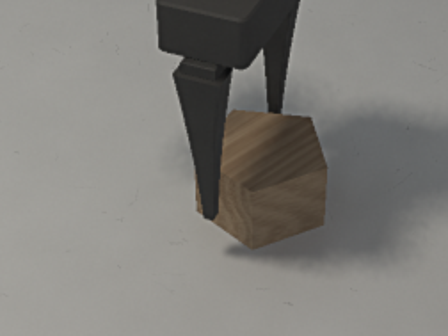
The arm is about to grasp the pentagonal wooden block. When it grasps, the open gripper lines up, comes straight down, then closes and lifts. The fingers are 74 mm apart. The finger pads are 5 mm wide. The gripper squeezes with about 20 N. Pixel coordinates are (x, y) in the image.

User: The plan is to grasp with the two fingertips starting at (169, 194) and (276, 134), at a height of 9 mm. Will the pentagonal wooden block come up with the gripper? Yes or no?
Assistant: No
